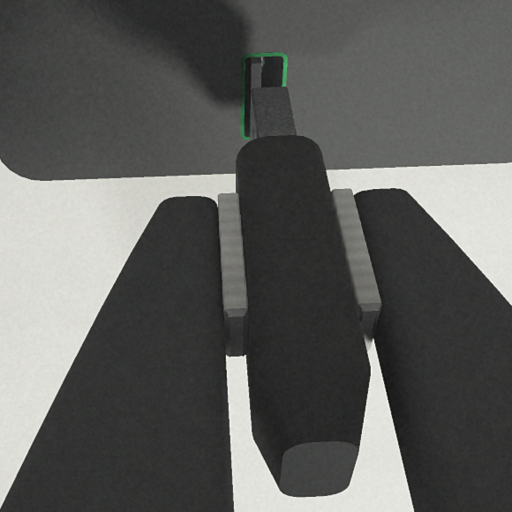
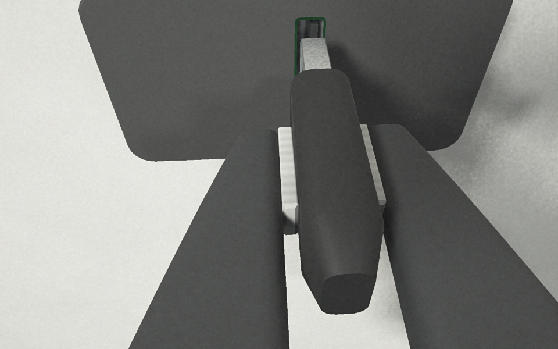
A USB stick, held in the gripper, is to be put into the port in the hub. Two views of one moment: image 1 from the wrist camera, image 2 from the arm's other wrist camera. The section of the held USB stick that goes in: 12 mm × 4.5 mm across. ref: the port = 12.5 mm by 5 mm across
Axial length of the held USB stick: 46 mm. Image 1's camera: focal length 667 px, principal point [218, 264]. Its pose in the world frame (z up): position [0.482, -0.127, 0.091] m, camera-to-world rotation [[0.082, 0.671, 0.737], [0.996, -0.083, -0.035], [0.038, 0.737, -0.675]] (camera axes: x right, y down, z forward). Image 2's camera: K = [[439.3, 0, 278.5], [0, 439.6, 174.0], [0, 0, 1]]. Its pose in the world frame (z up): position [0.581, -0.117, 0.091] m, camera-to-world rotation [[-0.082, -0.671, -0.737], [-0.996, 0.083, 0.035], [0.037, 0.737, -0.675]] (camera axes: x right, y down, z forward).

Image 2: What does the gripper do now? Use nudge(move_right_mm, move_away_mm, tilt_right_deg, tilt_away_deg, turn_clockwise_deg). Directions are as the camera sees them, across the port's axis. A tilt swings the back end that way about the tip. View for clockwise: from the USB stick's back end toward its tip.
nudge(0.1, 0.2, 0, 0, 0)
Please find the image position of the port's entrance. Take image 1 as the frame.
[262, 98]
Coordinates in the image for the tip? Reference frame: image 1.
[267, 127]
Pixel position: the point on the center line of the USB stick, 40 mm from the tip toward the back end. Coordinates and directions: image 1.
[307, 401]
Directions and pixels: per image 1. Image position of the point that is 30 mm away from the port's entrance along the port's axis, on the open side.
[286, 263]
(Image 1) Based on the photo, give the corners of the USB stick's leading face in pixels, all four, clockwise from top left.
[250, 86], [287, 85], [282, 163], [249, 164]
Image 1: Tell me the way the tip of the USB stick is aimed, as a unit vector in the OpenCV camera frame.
[-0.04, -0.74, 0.68]
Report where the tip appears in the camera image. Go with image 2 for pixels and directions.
[311, 66]
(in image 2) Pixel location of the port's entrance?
[309, 49]
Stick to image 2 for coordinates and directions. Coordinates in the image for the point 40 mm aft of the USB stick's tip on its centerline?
[339, 248]
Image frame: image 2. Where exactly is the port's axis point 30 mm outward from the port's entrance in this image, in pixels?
[326, 157]
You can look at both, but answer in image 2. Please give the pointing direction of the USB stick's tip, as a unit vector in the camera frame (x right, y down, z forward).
[-0.04, -0.74, 0.68]
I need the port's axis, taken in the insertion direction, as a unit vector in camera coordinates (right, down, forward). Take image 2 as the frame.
[-0.04, -0.74, 0.68]
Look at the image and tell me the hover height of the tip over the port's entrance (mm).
6.2 mm
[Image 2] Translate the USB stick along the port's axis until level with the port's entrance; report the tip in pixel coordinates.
[309, 48]
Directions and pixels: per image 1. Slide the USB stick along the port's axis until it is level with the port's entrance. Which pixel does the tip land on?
[263, 99]
